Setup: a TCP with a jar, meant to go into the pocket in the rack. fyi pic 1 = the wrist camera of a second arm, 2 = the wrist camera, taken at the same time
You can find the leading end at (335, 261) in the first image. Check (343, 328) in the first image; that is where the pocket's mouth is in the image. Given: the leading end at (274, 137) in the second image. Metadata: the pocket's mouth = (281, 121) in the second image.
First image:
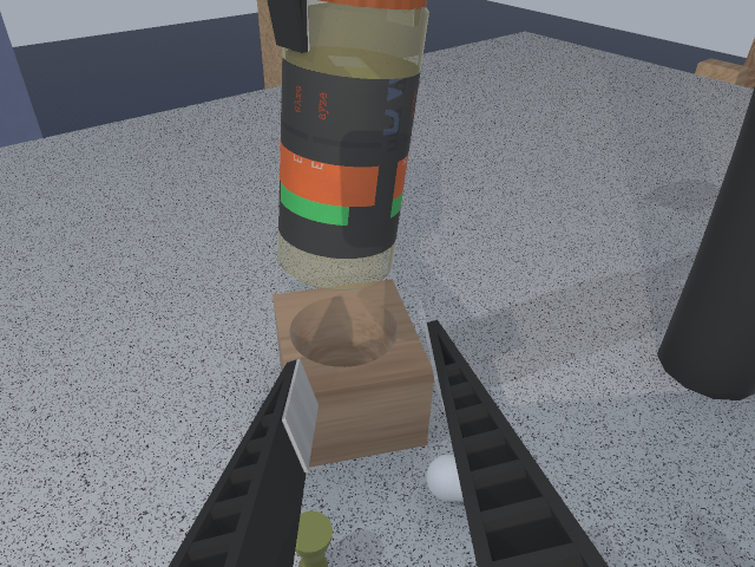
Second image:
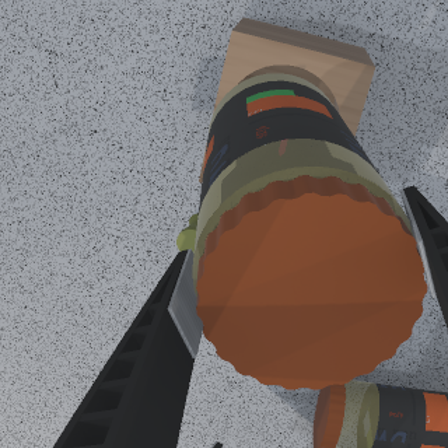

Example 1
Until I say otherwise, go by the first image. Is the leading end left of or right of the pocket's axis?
left
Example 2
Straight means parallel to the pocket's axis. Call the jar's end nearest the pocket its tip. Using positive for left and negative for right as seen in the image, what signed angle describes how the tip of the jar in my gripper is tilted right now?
5°
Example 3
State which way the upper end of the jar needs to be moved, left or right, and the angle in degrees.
Left, 5 degrees
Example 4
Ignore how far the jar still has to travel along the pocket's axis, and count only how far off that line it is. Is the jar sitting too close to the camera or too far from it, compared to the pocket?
Too far
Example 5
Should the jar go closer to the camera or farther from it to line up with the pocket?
Closer
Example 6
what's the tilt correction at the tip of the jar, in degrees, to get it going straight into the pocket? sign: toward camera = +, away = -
-4°
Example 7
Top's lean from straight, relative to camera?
4° away from the camera.
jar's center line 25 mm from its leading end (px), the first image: (338, 220)
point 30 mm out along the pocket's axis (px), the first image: (343, 288)
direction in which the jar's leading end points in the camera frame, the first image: [-0.11, 0.84, 0.53]
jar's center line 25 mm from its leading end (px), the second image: (278, 154)
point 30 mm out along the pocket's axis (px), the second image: (279, 139)
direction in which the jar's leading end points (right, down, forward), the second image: [-0.12, -0.33, 0.93]
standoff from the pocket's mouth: 45.7 mm
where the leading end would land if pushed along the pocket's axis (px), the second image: (278, 111)
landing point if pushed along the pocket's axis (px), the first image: (337, 324)
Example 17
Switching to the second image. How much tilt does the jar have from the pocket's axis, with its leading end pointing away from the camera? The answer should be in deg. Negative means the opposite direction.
2
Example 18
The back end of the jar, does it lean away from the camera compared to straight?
No
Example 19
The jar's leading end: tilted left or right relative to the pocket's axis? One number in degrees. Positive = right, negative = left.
-6
